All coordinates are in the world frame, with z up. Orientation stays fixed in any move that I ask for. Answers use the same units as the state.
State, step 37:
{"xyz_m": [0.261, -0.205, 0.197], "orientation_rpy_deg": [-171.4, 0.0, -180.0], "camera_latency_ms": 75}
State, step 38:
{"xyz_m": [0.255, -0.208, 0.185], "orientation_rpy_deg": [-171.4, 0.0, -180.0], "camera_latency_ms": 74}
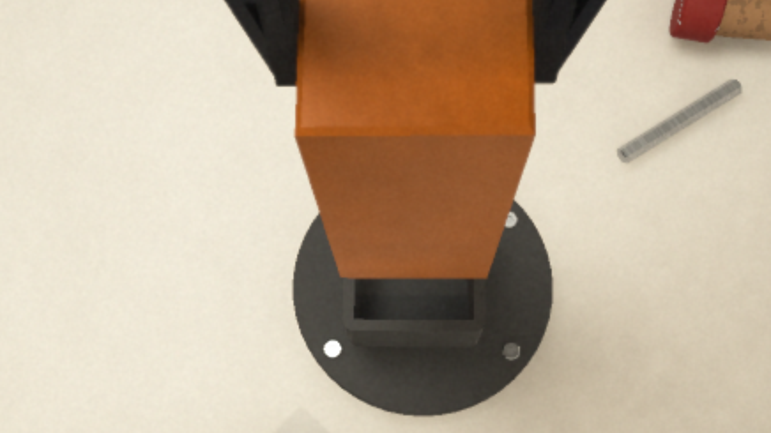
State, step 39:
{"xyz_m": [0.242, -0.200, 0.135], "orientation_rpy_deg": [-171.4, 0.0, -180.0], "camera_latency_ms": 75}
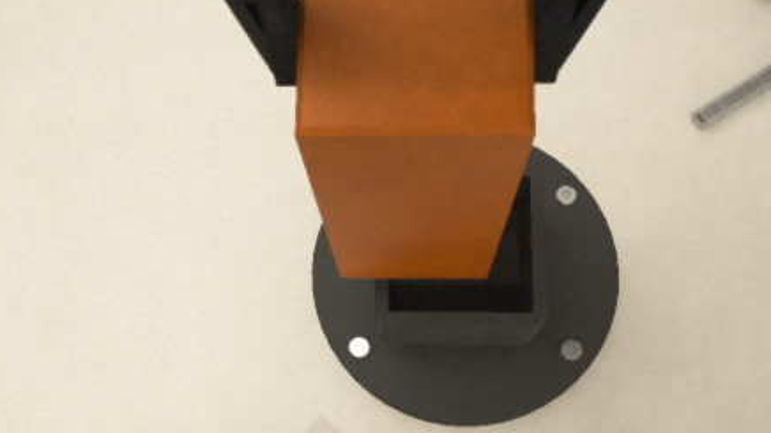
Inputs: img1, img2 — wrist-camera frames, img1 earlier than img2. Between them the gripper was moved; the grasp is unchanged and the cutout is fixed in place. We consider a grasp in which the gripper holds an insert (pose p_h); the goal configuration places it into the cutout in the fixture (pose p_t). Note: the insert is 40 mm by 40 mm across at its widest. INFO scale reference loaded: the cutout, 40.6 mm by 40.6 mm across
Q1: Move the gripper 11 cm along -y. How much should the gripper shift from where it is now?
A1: [0.000, -0.110, 0.000]
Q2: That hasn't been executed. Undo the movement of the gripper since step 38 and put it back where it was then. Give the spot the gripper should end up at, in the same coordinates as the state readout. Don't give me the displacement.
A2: [0.255, -0.208, 0.185]
